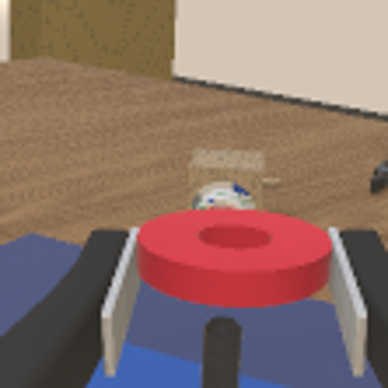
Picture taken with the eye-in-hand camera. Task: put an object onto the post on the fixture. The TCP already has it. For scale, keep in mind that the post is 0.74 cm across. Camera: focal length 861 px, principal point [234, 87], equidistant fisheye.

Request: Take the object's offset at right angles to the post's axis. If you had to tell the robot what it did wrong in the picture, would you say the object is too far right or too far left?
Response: I'd say it's too far right.
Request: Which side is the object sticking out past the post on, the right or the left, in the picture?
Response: right
